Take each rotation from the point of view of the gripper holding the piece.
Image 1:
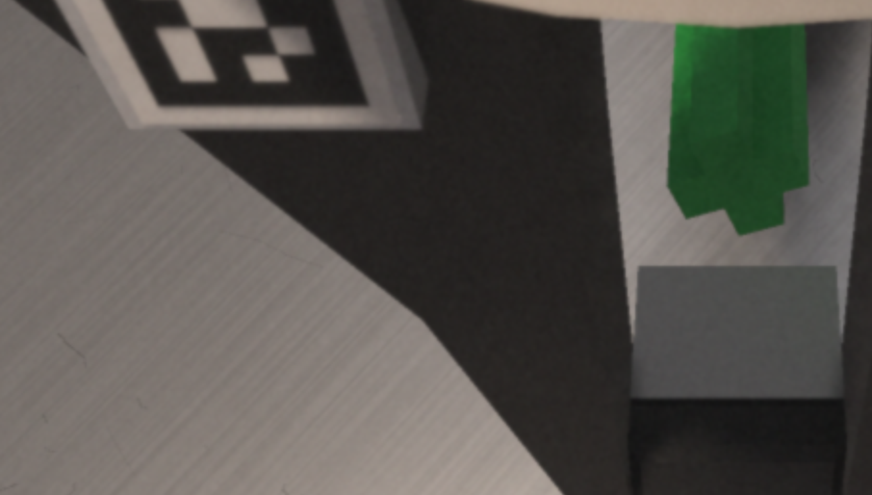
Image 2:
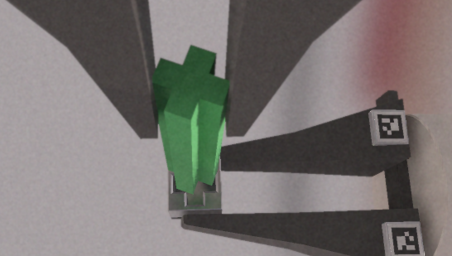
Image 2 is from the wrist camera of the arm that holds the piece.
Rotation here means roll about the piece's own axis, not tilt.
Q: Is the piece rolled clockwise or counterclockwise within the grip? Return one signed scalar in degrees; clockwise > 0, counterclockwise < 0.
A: 21
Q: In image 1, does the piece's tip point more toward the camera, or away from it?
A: Toward
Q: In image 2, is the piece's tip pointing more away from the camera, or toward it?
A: Away
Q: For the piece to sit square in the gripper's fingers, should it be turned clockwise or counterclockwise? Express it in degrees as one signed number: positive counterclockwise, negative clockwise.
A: 21
